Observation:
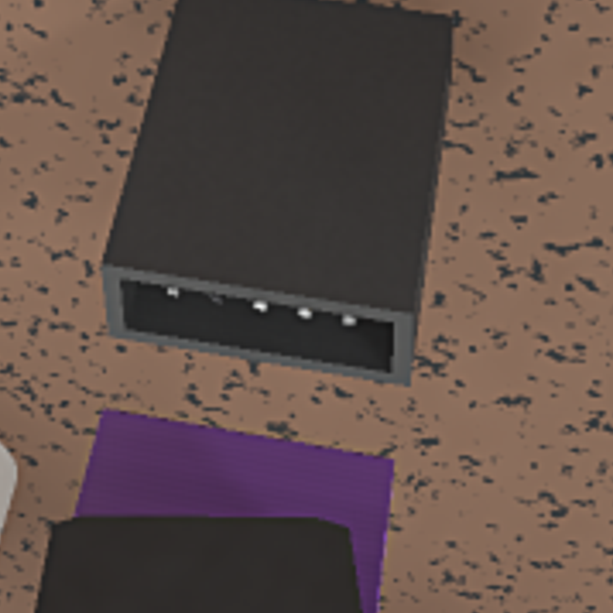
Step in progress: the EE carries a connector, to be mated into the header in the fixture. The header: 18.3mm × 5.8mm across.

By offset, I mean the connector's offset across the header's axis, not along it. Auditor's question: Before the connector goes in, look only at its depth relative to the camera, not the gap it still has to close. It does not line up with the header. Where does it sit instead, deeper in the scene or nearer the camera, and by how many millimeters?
Nearer the camera, 2.6 mm
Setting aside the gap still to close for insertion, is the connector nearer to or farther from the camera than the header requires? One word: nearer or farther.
nearer
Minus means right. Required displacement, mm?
1.1 mm
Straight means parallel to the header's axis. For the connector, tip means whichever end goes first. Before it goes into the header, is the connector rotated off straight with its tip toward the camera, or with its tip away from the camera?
It's rotated with its tip away from the camera.
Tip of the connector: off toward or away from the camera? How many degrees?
Away, 5°
